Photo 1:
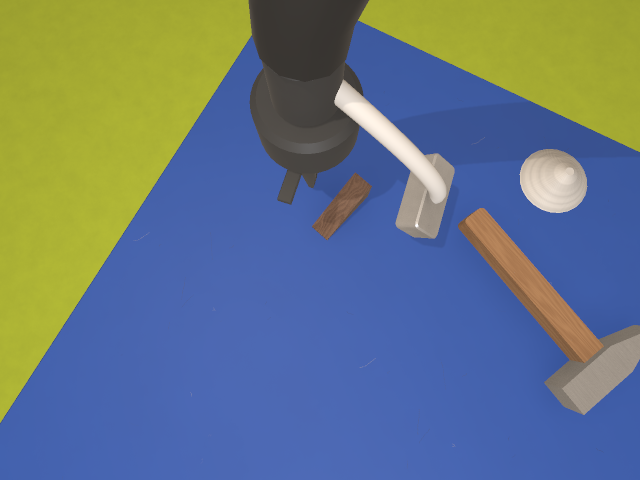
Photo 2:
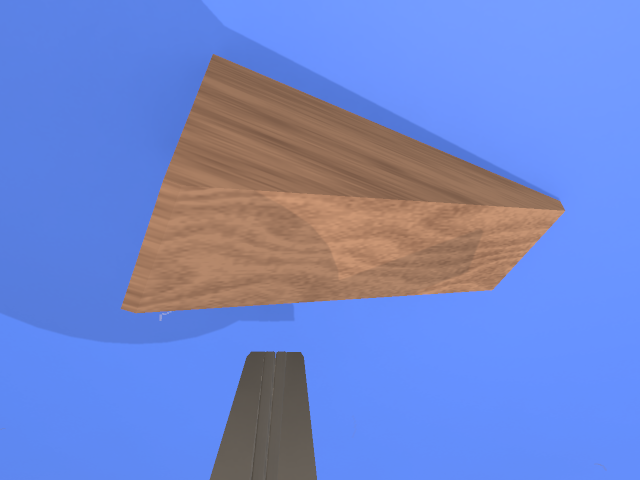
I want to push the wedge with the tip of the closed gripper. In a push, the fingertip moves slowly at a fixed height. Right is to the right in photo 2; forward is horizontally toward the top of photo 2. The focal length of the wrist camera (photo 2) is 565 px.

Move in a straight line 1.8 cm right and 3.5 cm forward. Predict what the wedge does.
It slides, and turns counterclockwise by about 20° (seen from above).

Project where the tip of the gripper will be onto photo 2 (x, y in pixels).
(372, 228)

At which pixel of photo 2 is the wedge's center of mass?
(324, 205)

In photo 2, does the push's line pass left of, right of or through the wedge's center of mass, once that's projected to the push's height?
Right of it
